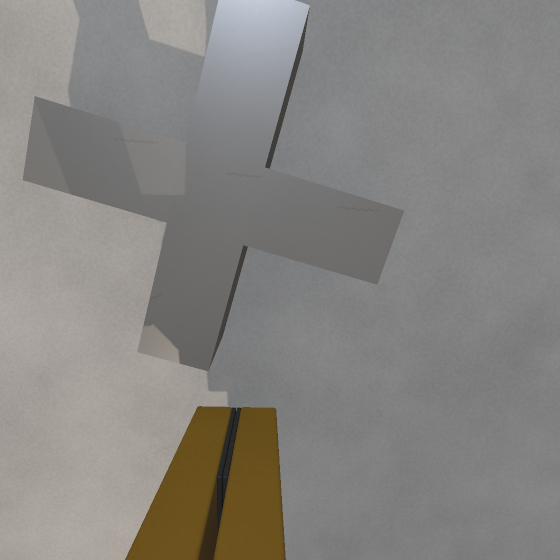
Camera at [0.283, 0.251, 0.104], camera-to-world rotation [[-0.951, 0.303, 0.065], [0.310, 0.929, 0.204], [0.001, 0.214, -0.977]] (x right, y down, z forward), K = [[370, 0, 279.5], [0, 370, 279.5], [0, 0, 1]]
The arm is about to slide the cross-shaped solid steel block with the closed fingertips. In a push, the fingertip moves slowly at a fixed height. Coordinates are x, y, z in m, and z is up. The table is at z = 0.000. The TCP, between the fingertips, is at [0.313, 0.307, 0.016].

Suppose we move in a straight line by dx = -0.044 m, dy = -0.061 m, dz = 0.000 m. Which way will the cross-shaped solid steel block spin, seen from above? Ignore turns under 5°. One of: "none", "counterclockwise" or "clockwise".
counterclockwise

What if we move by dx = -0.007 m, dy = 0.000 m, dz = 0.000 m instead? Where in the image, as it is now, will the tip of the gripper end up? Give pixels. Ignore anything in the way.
[260, 433]
